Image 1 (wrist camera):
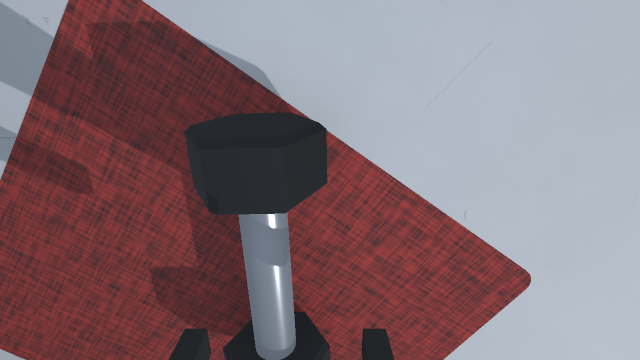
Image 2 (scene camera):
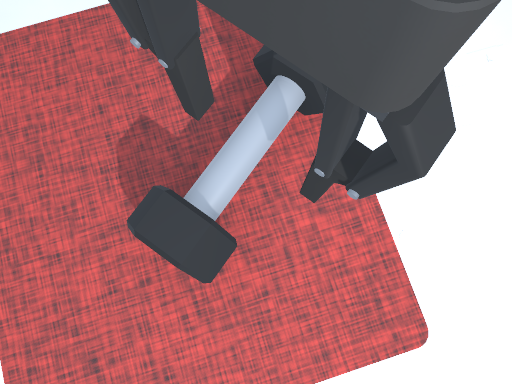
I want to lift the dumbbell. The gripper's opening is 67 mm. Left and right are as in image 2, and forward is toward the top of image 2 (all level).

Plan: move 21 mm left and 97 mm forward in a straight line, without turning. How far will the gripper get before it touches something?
All the way
